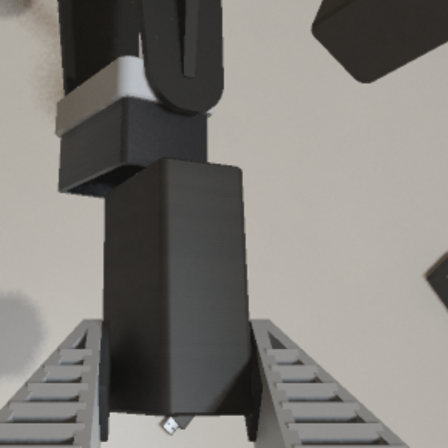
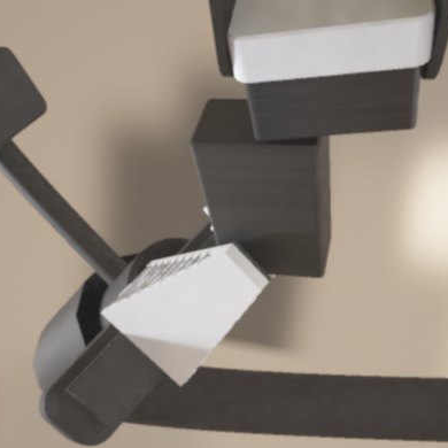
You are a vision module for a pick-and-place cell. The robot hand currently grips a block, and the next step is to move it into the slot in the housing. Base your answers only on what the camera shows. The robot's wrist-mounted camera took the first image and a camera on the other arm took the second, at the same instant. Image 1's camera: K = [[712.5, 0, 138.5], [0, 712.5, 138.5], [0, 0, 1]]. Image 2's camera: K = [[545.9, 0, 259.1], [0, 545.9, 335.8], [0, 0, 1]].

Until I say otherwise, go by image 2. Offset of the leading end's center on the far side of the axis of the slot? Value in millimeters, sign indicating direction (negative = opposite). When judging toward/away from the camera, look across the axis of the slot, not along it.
2.6
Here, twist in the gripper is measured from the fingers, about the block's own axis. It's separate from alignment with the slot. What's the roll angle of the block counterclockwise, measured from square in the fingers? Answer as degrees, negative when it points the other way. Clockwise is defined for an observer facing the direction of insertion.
-24
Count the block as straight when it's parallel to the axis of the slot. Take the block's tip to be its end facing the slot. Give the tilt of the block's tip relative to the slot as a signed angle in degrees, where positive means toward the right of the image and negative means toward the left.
+2°
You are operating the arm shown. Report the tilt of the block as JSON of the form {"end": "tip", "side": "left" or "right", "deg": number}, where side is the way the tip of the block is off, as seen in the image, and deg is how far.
{"end": "tip", "side": "right", "deg": 2}
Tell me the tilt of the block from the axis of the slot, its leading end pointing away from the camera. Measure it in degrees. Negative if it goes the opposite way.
0
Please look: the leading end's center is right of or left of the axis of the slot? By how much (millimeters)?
left, 18.1 mm
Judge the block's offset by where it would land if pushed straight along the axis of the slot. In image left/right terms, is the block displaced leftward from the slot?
Yes
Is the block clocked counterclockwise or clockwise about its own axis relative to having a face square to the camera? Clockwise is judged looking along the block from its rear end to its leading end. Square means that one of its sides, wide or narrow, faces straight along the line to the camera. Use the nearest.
counterclockwise
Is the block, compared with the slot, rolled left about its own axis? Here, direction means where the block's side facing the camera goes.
yes
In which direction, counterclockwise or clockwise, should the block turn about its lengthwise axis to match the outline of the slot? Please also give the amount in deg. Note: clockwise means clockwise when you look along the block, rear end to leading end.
clockwise, 6°
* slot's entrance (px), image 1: [129, 184]
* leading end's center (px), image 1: [169, 180]
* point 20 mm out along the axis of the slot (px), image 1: [126, 268]
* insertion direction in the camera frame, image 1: [0.02, -0.95, 0.30]
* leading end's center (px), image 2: [259, 120]
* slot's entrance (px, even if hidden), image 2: [334, 104]
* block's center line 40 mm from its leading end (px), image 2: [275, 236]
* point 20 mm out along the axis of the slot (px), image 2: [338, 172]
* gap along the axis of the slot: 2.8 mm
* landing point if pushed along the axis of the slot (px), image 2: [257, 110]
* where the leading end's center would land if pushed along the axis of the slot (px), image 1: [169, 168]
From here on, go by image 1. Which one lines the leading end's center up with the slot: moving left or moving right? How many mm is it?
left, 9.2 mm
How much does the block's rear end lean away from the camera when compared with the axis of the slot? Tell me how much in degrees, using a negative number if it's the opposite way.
-2
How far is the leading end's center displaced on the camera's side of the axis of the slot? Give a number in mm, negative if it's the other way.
15.8
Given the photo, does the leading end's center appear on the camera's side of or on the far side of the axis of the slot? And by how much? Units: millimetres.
camera's side, 15.8 mm
